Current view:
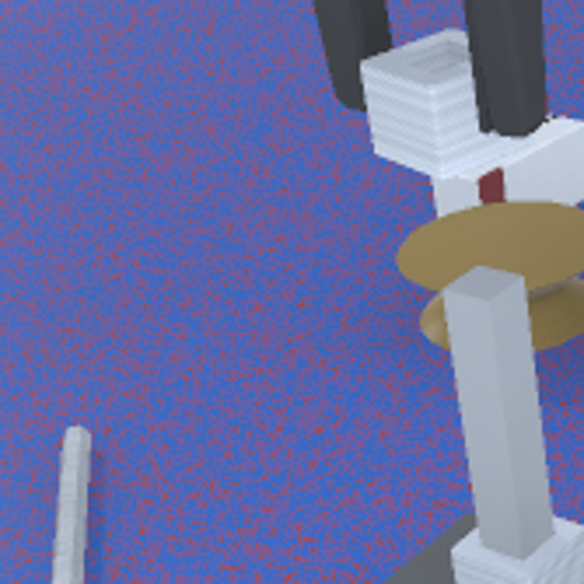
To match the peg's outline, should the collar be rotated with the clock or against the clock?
against
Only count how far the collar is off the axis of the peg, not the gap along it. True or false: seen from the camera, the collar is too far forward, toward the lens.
True
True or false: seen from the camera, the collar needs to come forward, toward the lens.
False
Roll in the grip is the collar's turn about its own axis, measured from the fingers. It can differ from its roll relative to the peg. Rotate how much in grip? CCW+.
+13.7°
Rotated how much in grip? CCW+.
-13.7°
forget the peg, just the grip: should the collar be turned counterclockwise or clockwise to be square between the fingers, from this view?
counterclockwise
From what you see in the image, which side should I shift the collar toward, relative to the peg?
The right
